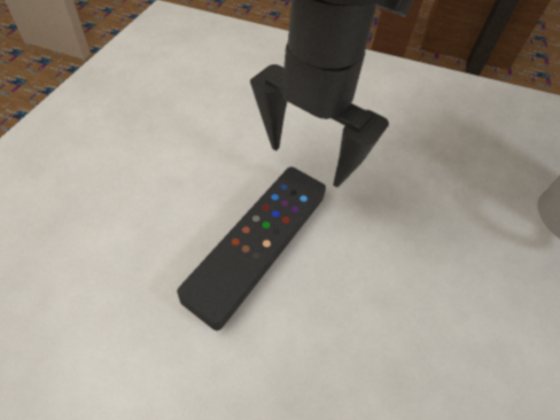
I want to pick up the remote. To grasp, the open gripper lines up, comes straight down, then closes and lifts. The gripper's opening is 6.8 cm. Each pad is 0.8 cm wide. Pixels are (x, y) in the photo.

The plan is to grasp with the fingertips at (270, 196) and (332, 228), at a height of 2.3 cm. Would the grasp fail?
Yes
